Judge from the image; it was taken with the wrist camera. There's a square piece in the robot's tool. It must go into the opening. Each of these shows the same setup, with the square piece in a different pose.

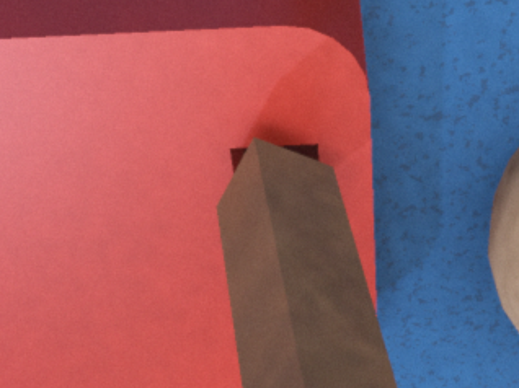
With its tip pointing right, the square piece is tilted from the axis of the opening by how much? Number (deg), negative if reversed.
-8
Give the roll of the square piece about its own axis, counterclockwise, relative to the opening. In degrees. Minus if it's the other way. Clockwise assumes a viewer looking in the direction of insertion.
-31
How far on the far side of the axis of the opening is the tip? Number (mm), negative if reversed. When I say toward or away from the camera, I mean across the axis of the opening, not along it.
-3.2
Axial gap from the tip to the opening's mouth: 4.9 mm

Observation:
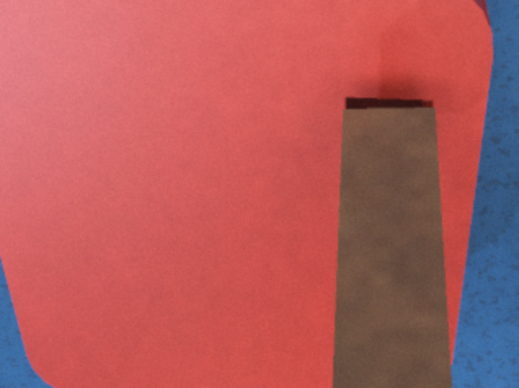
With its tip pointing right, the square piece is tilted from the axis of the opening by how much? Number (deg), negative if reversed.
1
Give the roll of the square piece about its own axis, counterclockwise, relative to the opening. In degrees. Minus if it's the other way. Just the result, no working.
4
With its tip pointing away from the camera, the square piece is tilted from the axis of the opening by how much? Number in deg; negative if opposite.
-5
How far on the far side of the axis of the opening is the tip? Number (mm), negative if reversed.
-3.9
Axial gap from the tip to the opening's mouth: 7.2 mm

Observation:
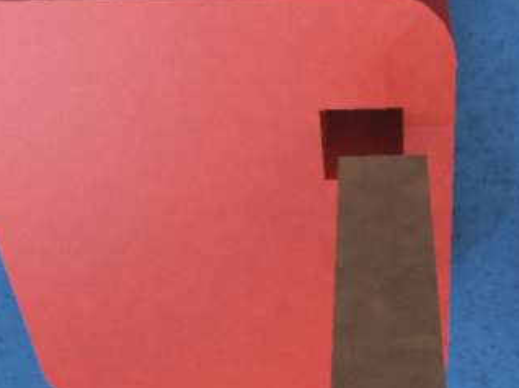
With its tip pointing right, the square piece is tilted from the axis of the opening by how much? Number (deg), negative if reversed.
0
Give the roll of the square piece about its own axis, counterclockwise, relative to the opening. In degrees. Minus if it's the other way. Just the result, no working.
0
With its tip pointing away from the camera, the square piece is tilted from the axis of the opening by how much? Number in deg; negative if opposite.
1
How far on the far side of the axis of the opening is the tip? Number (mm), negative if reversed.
-1.2
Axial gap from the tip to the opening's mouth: 10.7 mm

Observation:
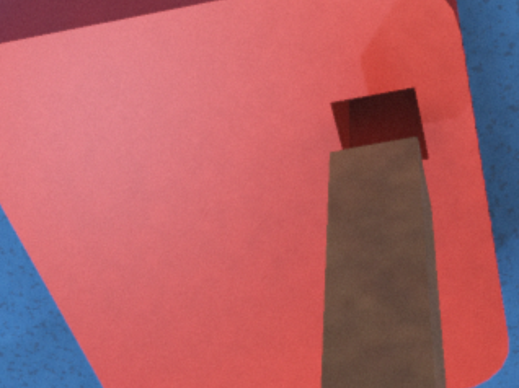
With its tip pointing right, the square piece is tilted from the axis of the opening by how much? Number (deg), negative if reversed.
0
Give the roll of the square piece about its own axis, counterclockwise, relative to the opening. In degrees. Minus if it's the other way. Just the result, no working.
0
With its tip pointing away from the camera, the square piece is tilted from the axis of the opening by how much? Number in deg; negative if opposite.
0
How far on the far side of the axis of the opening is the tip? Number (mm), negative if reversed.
0.1
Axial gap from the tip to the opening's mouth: 8.9 mm

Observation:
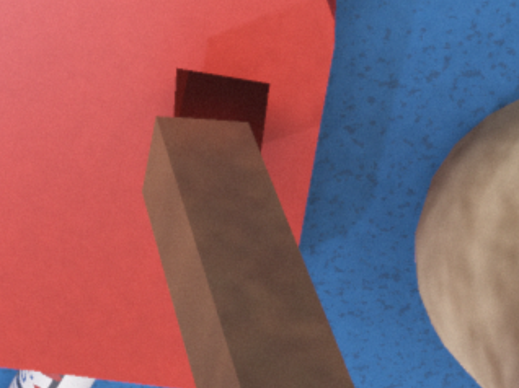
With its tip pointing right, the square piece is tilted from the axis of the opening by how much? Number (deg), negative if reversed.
-18
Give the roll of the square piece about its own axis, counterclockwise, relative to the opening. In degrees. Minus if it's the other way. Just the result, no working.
-7
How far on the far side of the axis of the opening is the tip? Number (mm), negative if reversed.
0.8
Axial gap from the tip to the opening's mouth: 6.6 mm

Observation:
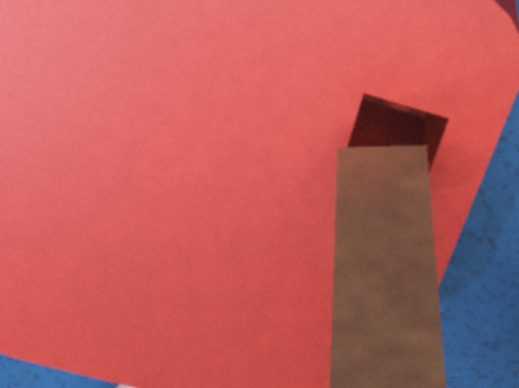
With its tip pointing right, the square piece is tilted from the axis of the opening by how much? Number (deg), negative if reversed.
-4
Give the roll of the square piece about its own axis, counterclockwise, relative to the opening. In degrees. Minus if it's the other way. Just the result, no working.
18
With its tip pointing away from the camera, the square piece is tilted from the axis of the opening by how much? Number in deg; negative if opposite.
-6
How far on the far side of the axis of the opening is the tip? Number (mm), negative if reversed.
2.2
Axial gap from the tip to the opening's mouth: 4.2 mm

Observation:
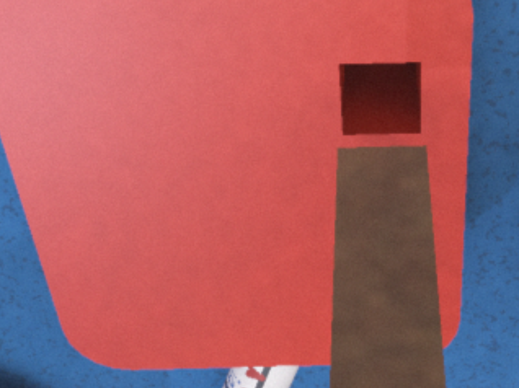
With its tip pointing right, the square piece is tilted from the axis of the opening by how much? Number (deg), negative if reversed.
0
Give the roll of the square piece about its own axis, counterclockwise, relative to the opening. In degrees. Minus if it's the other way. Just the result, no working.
0
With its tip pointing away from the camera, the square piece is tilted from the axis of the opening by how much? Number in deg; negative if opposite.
0
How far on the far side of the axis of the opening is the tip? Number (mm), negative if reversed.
0.0
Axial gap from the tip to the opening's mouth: 16.5 mm

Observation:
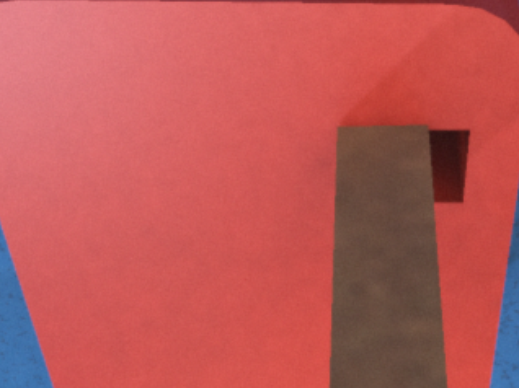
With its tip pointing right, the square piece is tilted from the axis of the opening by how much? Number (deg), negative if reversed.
0
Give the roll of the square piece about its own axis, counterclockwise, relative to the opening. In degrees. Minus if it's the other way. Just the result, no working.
2
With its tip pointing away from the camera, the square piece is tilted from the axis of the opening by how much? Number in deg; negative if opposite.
0
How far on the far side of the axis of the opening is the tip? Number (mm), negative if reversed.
-1.2
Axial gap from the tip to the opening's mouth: 0.1 mm
